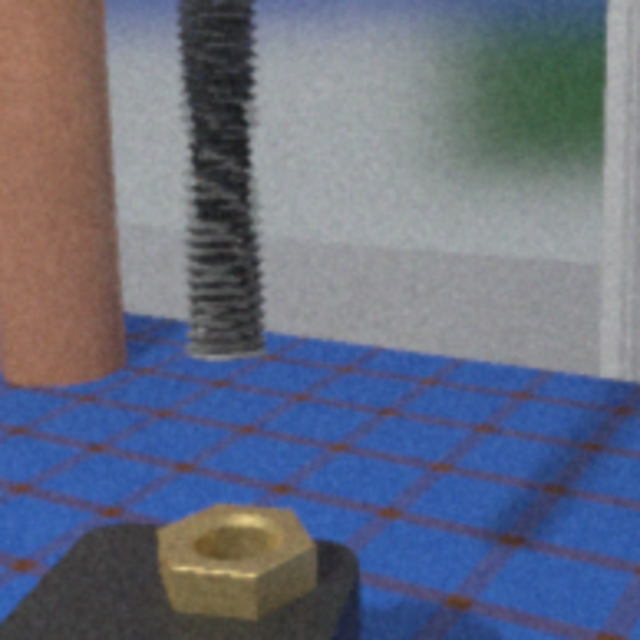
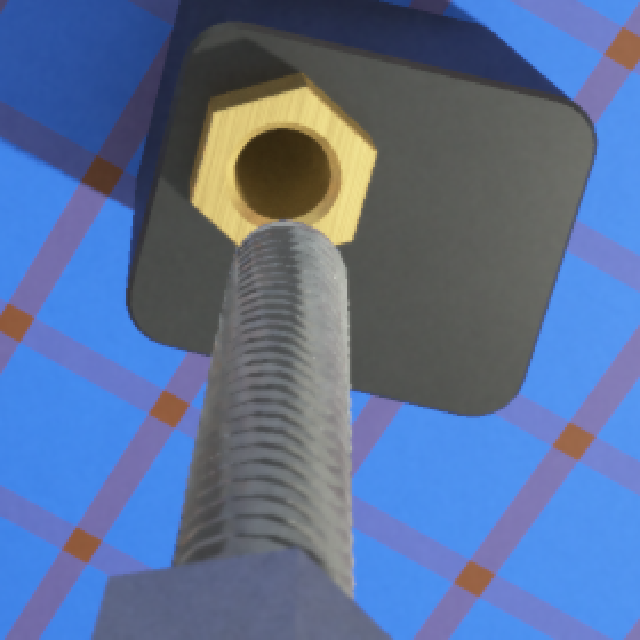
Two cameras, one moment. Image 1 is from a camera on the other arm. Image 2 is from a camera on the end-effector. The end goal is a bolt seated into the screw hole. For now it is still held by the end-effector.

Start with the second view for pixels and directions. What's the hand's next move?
Swing the bolt's tail end 7° to the right and 2° further from the camera, pivoting on its tip. Shift the bolt 3.1 mm to the right and 0.9 mm further from the camera. Then guide it straight in.
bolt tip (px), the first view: (226, 354)
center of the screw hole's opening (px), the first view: (234, 536)
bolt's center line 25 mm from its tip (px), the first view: (223, 250)
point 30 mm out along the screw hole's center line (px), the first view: (228, 420)
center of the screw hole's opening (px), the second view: (283, 177)
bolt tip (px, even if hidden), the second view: (288, 272)
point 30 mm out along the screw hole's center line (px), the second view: (298, 236)
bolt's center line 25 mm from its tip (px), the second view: (282, 343)
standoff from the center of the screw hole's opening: 45.6 mm
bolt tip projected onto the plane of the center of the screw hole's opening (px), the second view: (267, 177)
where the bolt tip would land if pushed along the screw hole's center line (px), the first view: (236, 530)
